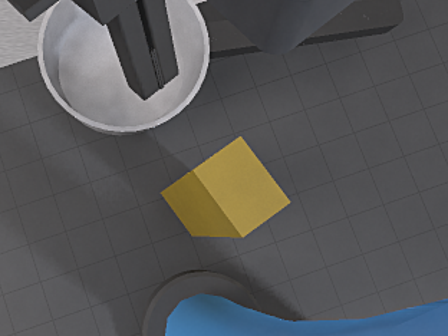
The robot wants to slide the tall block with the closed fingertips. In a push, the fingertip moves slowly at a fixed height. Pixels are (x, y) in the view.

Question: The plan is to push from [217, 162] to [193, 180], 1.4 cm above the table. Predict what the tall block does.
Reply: It slides, and turns counterclockwise by about 35° (seen from above).
